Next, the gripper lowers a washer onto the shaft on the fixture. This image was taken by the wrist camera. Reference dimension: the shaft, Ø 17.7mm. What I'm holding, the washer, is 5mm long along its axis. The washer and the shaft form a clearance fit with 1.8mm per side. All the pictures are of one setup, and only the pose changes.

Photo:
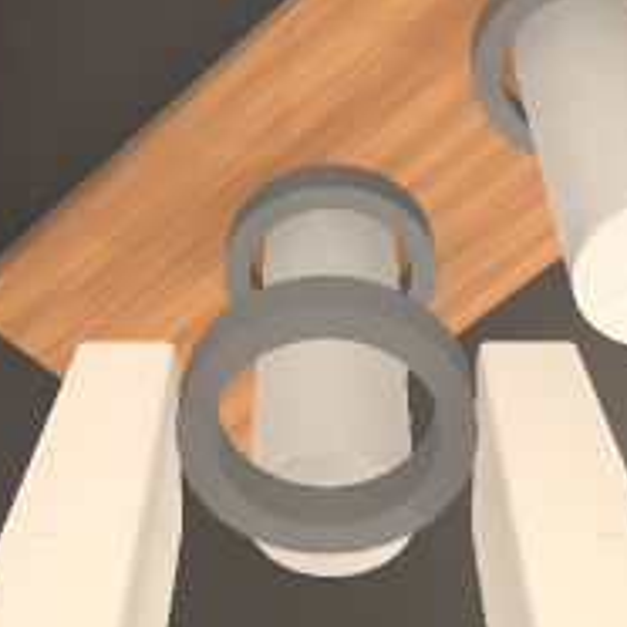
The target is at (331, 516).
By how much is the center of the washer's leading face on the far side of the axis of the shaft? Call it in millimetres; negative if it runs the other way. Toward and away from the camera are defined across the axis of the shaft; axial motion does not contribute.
-18.3
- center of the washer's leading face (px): (327, 397)
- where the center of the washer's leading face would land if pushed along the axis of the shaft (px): (327, 381)
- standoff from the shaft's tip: 2.2 mm

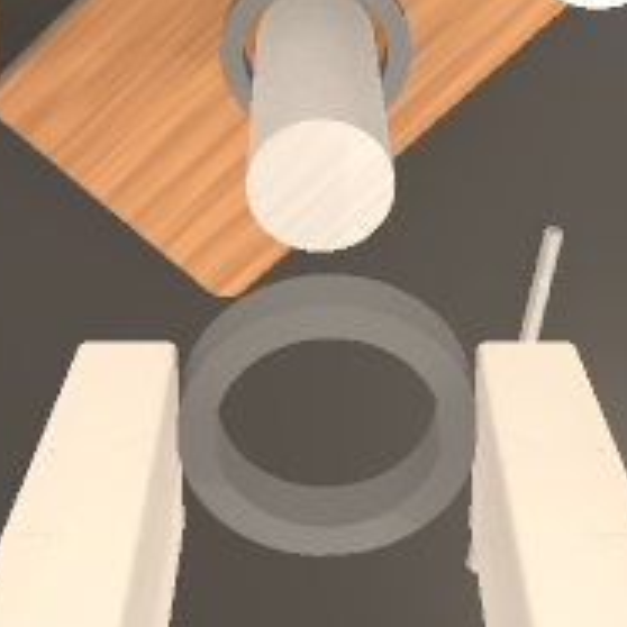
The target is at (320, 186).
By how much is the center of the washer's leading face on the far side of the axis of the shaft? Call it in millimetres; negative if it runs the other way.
5.2
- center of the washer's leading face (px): (326, 398)
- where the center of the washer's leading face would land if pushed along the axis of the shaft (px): (320, 225)
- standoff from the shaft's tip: 31.0 mm

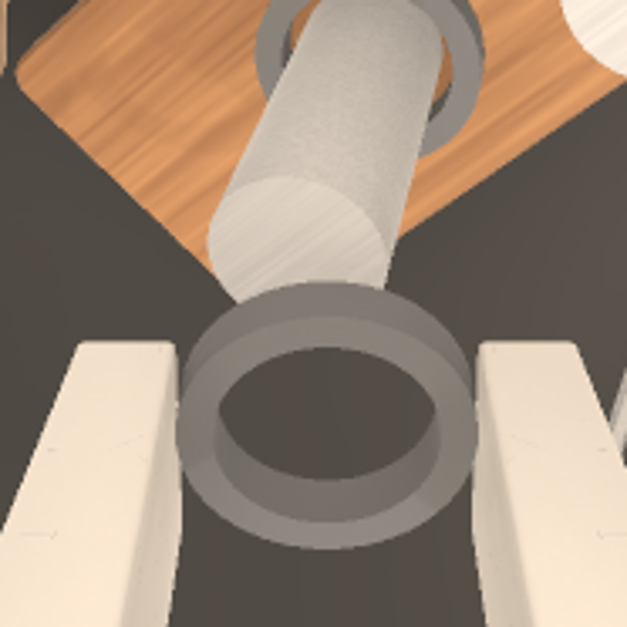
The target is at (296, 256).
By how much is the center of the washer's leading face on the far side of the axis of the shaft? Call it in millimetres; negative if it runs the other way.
12.0
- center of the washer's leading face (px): (326, 397)
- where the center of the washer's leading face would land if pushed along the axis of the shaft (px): (334, 372)
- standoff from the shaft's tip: 3.5 mm

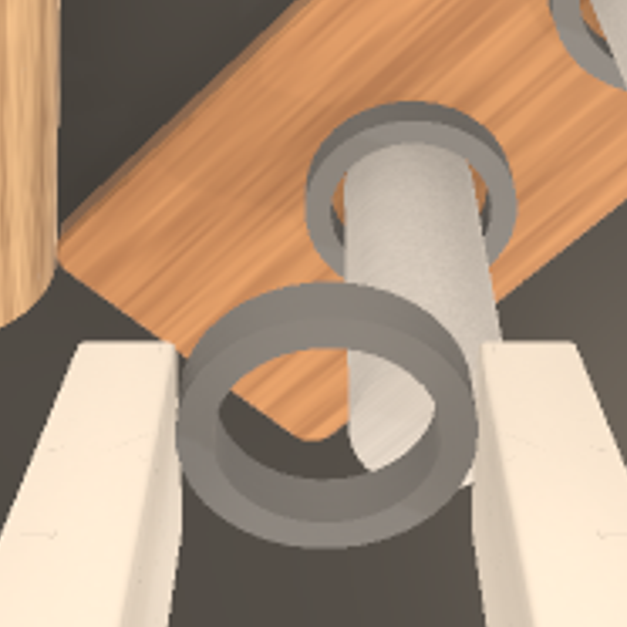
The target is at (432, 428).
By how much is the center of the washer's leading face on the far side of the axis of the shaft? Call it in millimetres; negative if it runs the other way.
-12.0
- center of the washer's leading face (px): (326, 397)
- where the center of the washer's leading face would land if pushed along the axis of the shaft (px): (326, 343)
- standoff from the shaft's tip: 7.5 mm

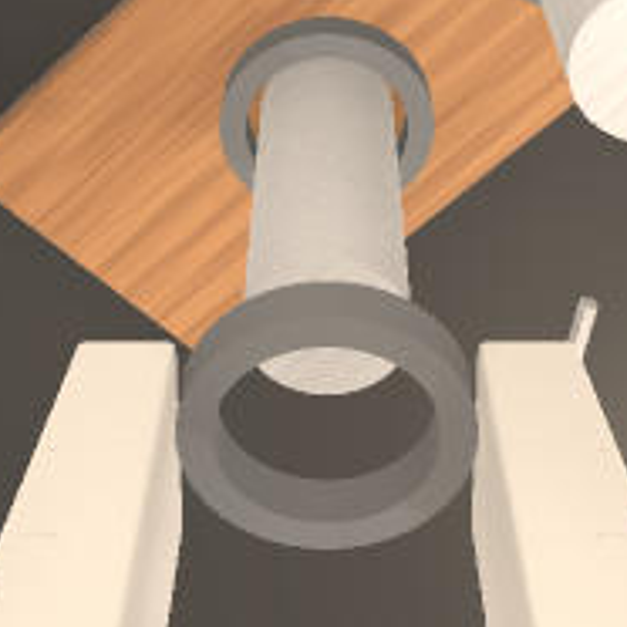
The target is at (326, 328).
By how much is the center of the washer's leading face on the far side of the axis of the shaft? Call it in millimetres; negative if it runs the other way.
0.0
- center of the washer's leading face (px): (326, 397)
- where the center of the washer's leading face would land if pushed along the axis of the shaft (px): (326, 328)
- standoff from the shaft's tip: 9.7 mm
